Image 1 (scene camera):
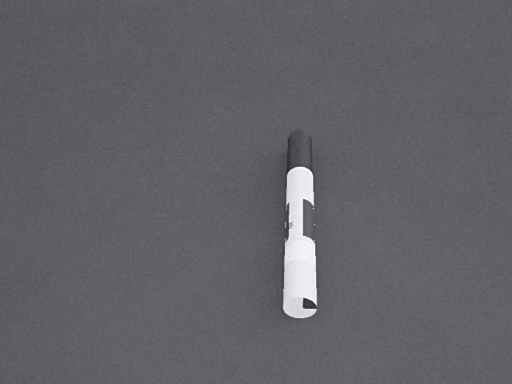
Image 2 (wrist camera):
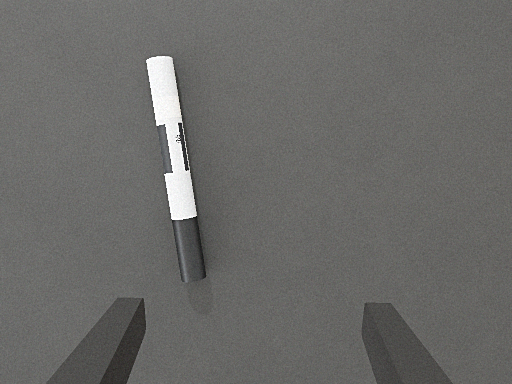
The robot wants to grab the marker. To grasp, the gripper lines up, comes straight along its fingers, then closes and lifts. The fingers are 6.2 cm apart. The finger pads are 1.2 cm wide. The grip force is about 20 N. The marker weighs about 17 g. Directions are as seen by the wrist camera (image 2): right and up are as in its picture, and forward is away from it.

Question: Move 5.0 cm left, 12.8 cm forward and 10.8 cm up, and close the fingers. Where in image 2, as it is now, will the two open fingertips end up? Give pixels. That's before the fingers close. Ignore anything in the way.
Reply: (118, 66) and (223, 68)

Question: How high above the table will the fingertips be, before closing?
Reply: 2.3 cm

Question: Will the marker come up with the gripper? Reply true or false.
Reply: false

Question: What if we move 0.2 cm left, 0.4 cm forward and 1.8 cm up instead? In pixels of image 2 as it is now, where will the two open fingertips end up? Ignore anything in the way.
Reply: (142, 246) and (352, 250)

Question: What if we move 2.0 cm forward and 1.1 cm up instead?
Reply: (160, 262) and (347, 266)

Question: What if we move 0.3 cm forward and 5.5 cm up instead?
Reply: (147, 122) and (360, 126)

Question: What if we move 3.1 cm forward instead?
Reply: (169, 288) and (342, 291)

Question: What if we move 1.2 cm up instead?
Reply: (145, 271) and (362, 276)

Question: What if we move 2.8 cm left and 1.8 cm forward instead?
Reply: (72, 297) and (262, 301)
